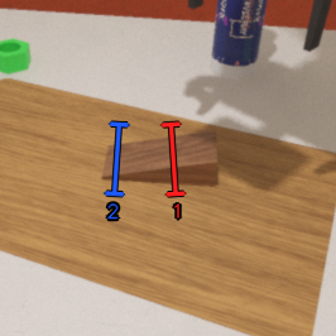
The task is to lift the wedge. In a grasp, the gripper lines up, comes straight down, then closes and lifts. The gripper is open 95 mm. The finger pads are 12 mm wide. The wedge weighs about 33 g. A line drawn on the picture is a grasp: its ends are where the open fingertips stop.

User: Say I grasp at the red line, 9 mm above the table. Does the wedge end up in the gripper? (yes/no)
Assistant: yes
